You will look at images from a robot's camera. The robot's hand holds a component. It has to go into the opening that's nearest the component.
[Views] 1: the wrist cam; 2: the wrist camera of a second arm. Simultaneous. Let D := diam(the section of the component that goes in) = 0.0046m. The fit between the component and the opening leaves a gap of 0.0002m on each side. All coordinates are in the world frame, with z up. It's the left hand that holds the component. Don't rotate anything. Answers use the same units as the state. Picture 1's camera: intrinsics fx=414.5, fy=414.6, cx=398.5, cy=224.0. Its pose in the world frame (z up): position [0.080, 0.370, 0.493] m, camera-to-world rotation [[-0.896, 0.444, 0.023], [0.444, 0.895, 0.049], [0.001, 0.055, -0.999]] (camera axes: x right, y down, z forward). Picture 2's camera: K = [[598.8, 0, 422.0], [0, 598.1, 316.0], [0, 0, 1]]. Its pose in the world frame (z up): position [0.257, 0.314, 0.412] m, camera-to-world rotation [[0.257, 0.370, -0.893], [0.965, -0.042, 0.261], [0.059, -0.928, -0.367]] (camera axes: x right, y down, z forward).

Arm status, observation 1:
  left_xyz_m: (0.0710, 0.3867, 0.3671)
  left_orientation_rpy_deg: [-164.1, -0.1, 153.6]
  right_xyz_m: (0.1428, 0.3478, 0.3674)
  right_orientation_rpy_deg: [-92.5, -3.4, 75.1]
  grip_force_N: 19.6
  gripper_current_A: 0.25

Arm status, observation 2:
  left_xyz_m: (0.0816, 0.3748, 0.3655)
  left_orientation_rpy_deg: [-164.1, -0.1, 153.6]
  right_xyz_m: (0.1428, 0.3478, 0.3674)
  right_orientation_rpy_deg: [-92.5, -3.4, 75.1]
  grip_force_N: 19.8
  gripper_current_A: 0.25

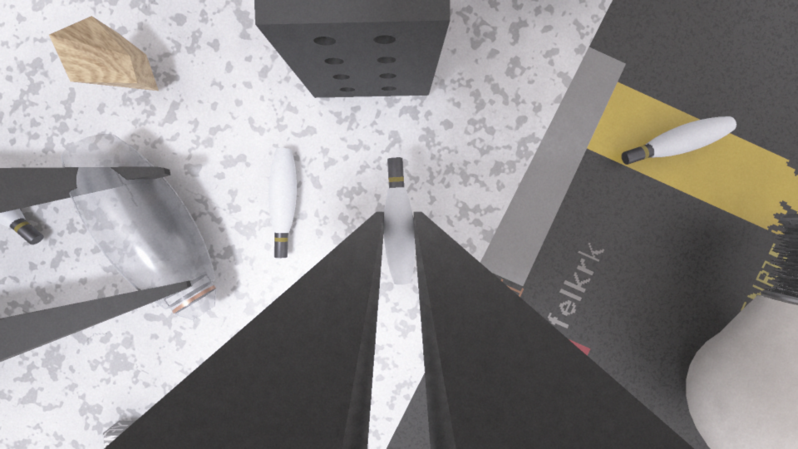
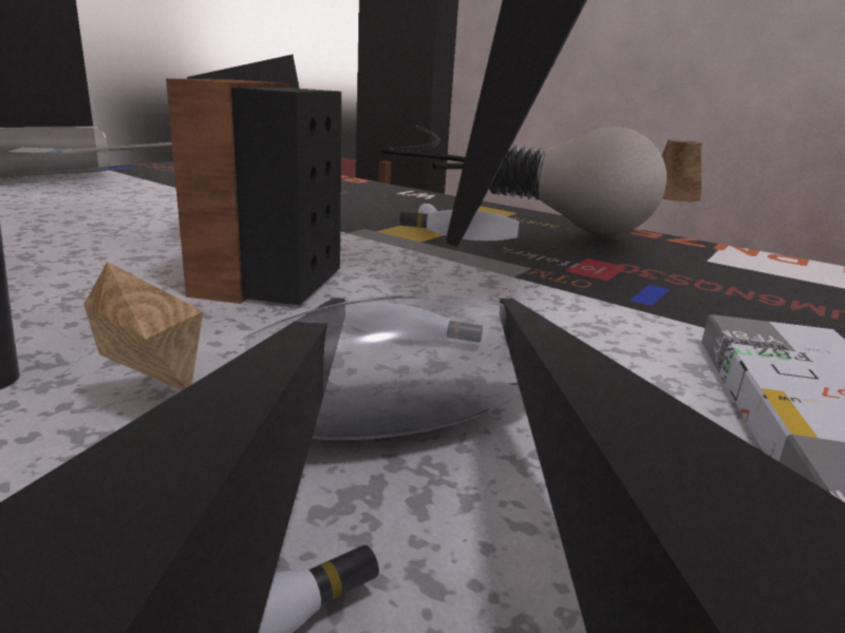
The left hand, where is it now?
(0.0816, 0.3748, 0.3655)

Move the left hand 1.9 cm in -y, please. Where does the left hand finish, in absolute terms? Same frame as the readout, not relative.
(0.0816, 0.3558, 0.3655)
